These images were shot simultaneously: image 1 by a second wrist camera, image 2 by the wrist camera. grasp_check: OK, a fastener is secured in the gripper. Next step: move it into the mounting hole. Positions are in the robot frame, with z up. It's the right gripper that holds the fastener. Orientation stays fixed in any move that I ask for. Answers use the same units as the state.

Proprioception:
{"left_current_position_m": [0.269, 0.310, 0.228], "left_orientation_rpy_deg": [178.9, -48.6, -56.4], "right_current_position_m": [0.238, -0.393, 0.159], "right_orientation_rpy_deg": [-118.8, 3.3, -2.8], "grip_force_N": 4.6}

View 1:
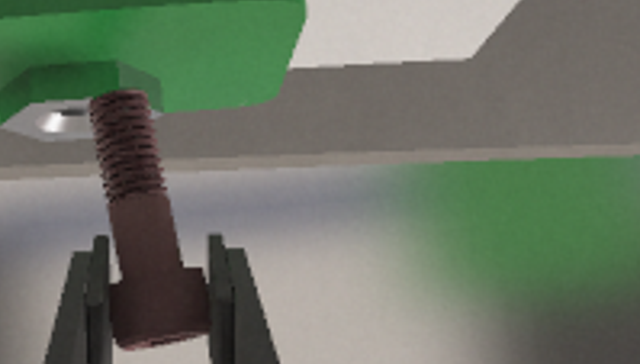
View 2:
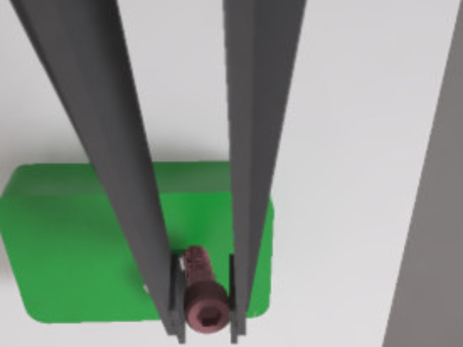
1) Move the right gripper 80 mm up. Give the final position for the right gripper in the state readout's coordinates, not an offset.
[0.238, -0.393, 0.239]

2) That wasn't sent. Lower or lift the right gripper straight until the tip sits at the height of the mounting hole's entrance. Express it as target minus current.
[0.000, 0.000, -0.001]

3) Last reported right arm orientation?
[-118.8, 3.3, -2.8]
